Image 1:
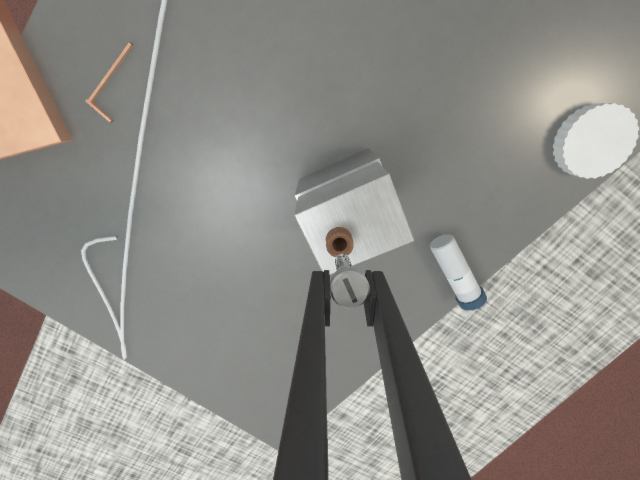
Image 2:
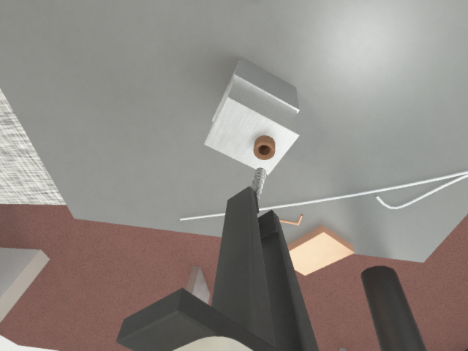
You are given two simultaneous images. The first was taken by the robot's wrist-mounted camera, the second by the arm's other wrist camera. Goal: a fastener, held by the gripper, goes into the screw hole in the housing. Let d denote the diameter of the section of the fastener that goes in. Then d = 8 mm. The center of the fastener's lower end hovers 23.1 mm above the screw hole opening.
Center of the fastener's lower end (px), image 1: (342, 260)
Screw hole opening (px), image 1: (339, 245)
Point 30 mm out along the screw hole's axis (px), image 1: (343, 268)
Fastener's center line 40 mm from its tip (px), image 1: (348, 283)
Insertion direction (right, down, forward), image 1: [0.00, -0.37, 0.93]
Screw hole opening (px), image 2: (264, 151)
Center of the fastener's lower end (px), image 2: (261, 171)
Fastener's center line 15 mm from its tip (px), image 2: (256, 187)
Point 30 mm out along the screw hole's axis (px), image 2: (262, 176)
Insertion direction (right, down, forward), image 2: [0.13, -0.63, 0.77]
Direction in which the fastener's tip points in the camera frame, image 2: [0.29, -0.71, 0.65]
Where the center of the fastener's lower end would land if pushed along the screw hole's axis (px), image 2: (262, 152)
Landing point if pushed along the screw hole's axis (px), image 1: (339, 243)
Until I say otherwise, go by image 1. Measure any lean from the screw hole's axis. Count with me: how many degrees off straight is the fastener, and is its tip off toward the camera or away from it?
12 degrees, away from the camera.
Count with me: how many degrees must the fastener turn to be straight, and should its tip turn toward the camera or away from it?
12 degrees, toward the camera.
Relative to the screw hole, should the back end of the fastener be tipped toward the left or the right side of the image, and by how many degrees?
Toward the left side, 2 degrees
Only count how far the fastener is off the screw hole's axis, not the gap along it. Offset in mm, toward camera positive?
1 mm
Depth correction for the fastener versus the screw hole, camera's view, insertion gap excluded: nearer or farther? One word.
farther
